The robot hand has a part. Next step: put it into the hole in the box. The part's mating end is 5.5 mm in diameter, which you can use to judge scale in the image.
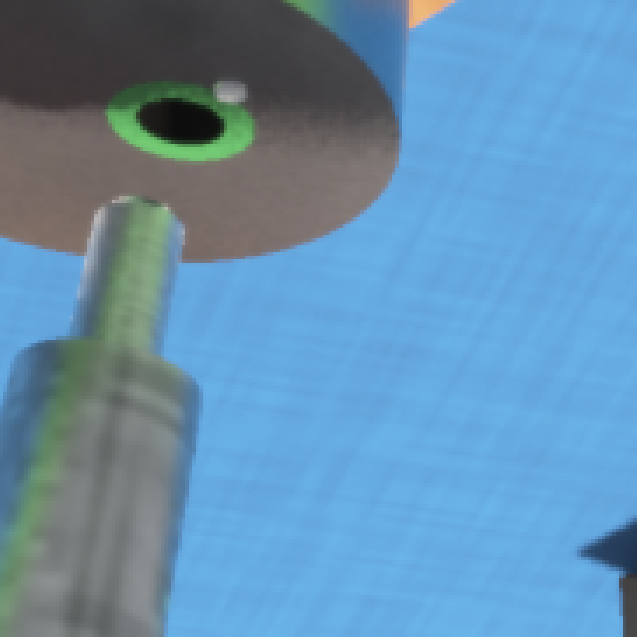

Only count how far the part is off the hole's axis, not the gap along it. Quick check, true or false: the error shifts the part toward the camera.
True
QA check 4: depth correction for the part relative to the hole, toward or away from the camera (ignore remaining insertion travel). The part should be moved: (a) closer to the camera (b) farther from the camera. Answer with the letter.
b
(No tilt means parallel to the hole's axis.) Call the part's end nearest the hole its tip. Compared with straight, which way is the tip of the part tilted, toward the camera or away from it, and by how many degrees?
Away from the camera, 3°
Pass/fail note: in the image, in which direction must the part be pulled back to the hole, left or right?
Right
